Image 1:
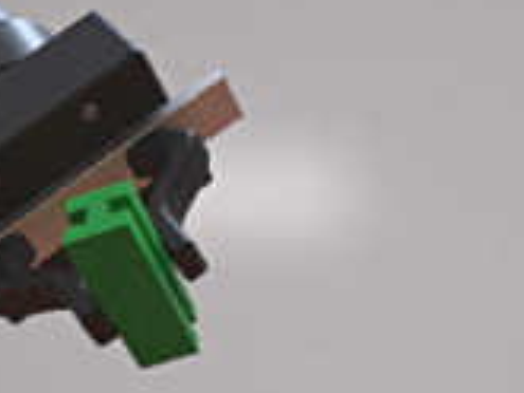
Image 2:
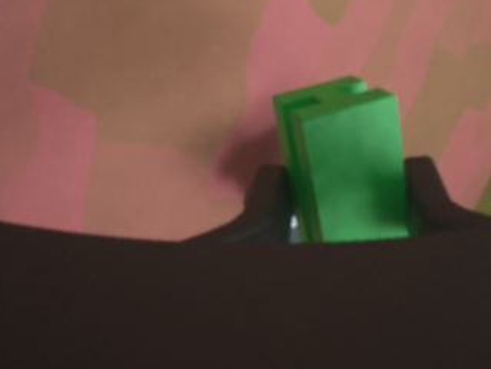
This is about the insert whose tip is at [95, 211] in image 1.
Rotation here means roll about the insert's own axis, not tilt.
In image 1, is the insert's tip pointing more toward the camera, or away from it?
toward
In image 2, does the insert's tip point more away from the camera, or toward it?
away
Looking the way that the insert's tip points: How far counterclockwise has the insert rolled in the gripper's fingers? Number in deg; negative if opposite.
23.9
